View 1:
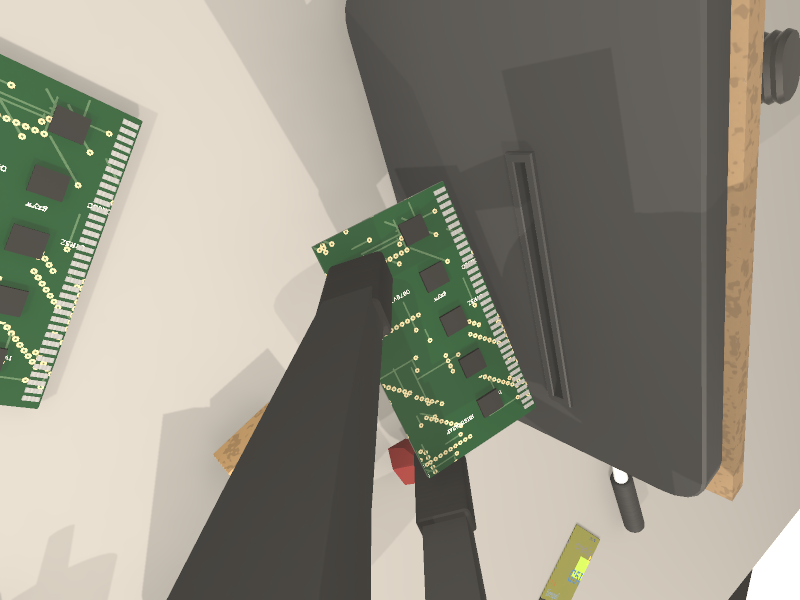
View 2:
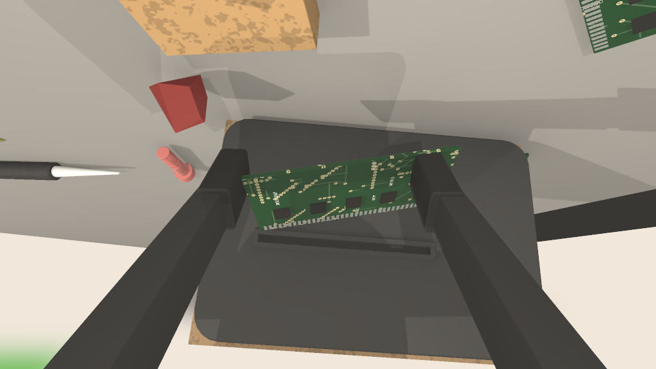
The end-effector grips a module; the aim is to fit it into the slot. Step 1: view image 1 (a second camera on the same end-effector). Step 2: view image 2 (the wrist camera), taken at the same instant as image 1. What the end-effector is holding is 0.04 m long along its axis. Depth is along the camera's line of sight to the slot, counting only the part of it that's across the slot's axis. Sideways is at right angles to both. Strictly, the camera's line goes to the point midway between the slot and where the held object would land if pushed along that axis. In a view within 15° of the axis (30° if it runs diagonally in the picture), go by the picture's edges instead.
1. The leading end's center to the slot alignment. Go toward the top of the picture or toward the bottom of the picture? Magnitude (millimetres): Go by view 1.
Down, 7 mm
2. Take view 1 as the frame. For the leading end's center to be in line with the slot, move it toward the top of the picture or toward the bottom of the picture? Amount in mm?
Down, 7 mm
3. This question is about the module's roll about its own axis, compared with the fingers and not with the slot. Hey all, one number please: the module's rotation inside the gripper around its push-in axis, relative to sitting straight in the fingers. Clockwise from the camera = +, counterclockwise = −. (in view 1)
-10.7°
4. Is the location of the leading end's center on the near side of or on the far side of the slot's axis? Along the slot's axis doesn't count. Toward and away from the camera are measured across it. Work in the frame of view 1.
Far side
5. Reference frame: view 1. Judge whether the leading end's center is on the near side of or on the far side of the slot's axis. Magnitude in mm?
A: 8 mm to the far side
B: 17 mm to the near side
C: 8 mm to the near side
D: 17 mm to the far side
A
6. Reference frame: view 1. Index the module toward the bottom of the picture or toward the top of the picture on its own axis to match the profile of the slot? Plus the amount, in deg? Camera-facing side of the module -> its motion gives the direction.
Down, 13.3°
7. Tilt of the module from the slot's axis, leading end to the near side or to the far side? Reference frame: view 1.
Near side
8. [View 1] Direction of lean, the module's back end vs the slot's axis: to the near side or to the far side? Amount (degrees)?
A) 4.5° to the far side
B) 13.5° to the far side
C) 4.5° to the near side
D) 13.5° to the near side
B
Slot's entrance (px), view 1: [540, 294]
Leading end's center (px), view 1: [492, 301]
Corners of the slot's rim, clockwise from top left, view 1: [513, 162], [523, 163], [562, 399], [553, 395]
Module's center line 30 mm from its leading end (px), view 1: [404, 353]
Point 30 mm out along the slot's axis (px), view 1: [468, 351]
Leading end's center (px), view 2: [348, 216]
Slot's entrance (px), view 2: [345, 244]
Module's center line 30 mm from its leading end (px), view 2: [352, 177]
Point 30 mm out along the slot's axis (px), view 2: [353, 232]
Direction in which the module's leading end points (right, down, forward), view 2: [0.00, 0.53, 0.85]
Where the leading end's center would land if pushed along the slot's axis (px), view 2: [346, 220]
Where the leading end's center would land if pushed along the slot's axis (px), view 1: [510, 287]
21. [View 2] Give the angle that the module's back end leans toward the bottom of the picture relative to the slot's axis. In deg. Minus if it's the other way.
-14.5
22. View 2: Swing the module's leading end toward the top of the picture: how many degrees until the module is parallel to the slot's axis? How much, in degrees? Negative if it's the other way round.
+14.5
